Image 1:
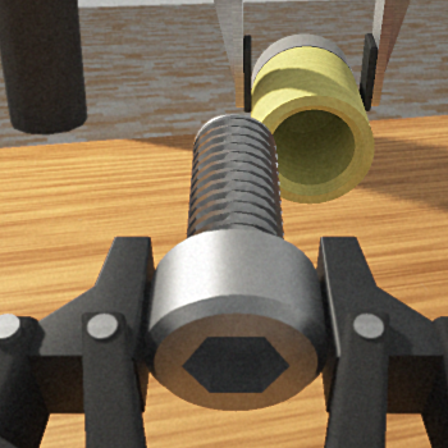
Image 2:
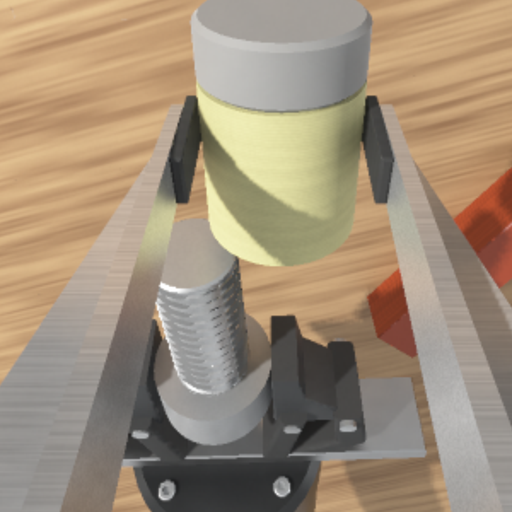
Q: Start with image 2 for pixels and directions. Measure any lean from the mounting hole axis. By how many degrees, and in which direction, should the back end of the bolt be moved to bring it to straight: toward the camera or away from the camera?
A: 7°, toward the camera
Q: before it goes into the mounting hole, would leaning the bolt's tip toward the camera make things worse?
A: yes
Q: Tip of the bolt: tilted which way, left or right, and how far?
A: 2° to the left
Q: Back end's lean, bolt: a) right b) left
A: a
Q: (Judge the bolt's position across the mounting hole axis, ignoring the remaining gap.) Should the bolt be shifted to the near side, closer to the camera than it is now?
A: No
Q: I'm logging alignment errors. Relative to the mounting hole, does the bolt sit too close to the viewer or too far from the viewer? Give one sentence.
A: It sits too close to the viewer.
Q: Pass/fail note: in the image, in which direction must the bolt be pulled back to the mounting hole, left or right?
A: Right
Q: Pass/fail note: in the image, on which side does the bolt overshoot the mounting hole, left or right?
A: Left
